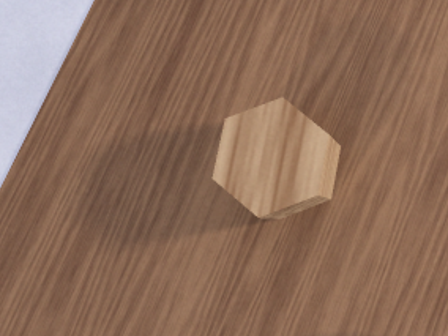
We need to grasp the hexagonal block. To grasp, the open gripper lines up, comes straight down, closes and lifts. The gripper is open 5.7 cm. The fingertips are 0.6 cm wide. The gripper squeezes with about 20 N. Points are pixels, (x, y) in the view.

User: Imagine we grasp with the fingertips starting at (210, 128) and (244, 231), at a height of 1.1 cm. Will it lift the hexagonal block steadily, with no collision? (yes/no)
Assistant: no
